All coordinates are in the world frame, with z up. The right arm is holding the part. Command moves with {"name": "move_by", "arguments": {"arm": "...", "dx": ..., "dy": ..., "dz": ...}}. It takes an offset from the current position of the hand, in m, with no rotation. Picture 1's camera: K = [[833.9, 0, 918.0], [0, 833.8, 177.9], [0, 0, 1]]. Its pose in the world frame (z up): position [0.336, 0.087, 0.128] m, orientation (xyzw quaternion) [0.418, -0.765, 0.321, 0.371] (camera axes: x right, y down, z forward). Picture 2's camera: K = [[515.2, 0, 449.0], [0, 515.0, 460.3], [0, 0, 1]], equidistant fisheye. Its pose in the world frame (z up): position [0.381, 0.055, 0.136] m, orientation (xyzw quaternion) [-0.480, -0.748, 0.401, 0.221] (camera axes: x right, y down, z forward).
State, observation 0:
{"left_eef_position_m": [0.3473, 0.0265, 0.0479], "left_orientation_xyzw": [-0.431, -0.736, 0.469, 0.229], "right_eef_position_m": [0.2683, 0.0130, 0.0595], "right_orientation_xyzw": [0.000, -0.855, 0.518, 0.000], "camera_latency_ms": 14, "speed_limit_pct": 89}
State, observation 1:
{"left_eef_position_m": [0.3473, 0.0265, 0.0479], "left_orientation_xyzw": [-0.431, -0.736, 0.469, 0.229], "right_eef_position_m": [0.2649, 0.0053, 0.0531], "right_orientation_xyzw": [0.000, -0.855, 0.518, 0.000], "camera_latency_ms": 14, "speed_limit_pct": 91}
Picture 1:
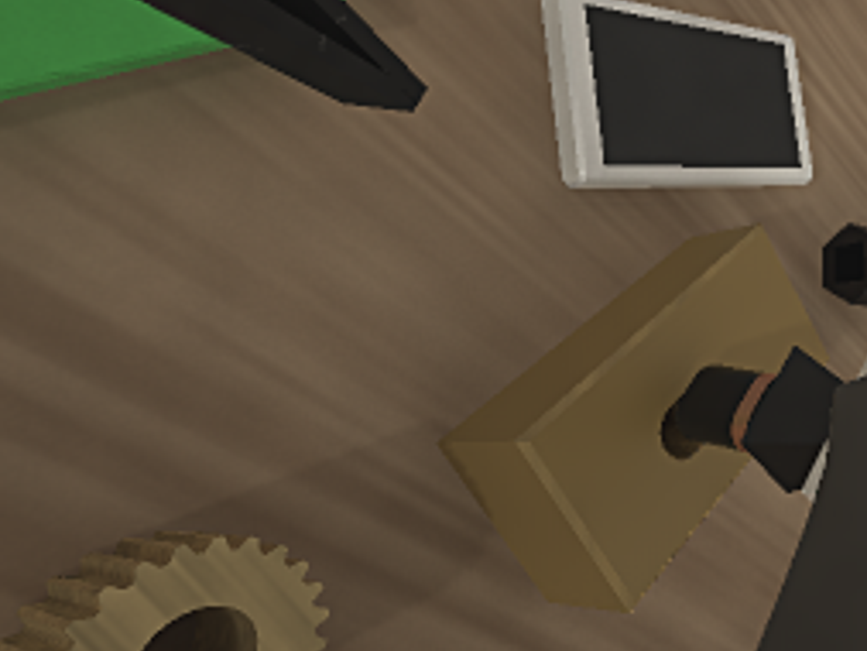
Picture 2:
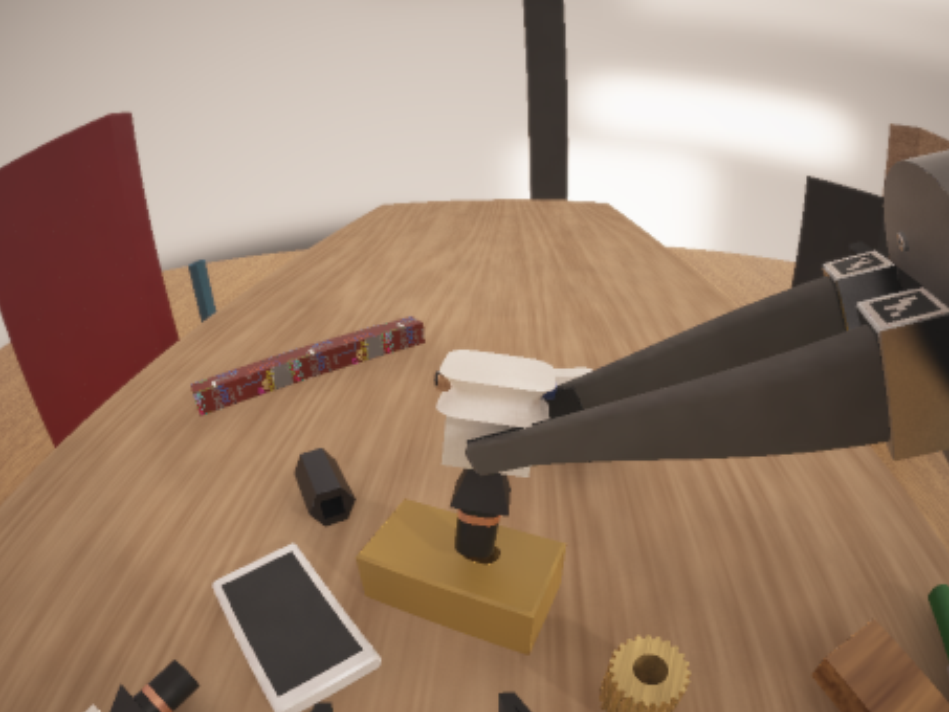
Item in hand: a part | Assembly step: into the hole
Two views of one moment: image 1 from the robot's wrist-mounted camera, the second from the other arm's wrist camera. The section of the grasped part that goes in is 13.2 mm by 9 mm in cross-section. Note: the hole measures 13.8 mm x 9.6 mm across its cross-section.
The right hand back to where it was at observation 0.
{"name": "move_by", "arguments": {"arm": "right", "dx": 0.0034, "dy": 0.0077, "dz": 0.0064}}
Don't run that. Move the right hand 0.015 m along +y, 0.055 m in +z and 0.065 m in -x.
{"name": "move_by", "arguments": {"arm": "right", "dx": -0.0650, "dy": 0.0150, "dz": 0.0550}}
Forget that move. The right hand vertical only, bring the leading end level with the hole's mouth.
{"name": "move_by", "arguments": {"arm": "right", "dx": 0.0000, "dy": 0.0000, "dz": -0.0051}}
